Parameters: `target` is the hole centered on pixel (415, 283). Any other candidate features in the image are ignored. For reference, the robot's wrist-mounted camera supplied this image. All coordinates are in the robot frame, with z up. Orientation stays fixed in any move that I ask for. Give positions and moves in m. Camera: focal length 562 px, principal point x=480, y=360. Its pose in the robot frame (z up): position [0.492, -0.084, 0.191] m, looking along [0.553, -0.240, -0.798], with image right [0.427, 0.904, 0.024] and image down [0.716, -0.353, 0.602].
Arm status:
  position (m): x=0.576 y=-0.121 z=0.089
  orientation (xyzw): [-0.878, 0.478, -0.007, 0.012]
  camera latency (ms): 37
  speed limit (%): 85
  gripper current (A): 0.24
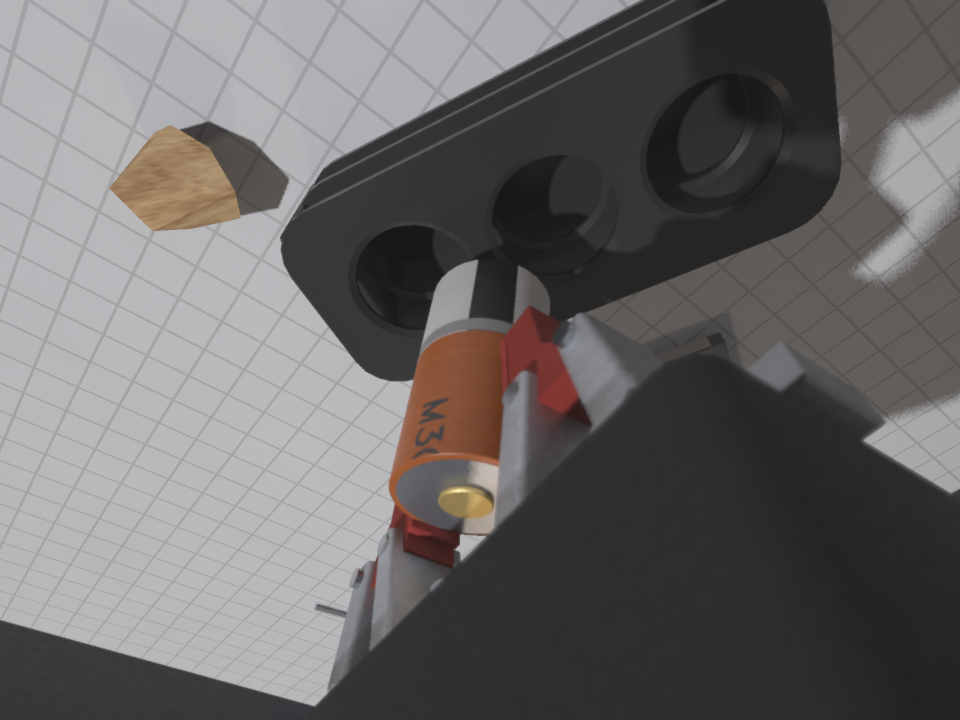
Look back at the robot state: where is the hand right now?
x=0.576 y=-0.121 z=0.089

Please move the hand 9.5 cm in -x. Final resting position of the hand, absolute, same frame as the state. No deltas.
x=0.481 y=-0.121 z=0.089

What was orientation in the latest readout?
[-0.878, 0.478, -0.007, 0.012]
